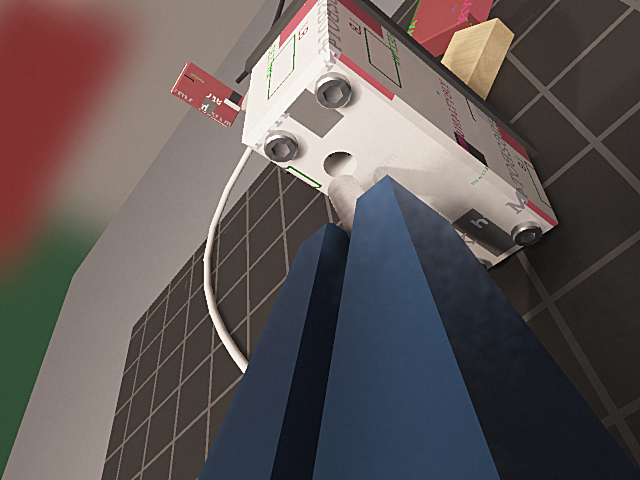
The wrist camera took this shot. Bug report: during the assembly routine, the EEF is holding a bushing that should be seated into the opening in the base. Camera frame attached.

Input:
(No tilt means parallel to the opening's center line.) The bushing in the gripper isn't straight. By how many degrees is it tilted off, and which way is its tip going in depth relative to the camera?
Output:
14°, tip away from the camera
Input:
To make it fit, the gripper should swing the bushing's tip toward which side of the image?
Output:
Right
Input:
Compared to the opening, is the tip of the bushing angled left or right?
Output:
Left.
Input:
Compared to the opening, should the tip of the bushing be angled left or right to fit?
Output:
Right.
